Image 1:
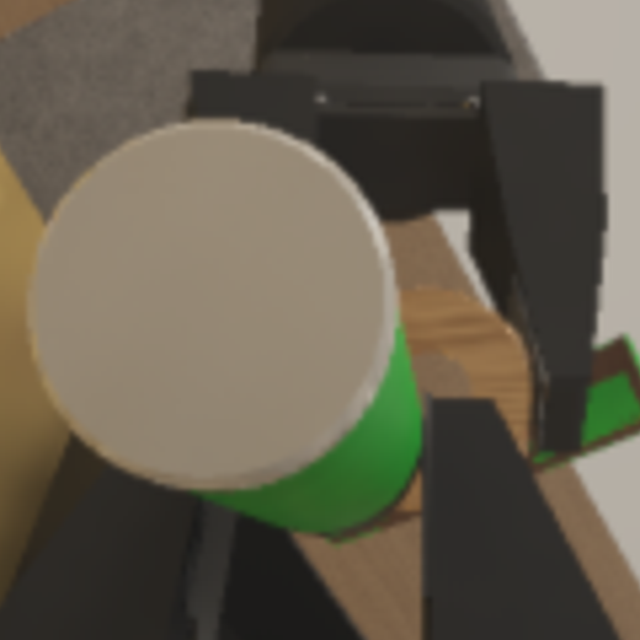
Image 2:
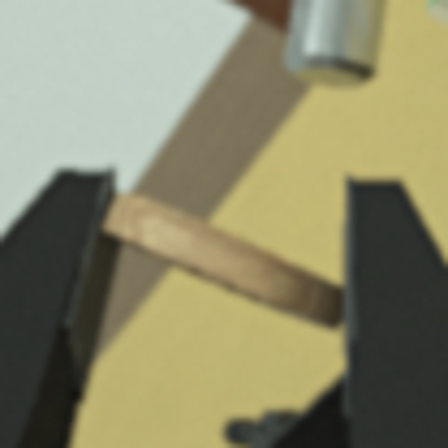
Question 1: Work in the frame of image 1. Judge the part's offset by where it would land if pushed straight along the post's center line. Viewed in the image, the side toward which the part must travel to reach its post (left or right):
Left
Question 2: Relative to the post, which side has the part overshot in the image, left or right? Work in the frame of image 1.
Right
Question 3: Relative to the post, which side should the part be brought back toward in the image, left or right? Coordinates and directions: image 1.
Left
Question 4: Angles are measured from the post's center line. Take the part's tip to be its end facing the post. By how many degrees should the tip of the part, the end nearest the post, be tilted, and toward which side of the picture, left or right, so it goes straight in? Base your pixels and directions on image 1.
14° to the right
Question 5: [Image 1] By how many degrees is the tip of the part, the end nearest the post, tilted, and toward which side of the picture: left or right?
14° to the left
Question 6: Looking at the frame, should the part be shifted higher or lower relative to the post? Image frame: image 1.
Lower
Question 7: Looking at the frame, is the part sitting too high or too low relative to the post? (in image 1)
Too high
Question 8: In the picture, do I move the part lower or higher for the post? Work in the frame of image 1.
Move it lower in the picture.
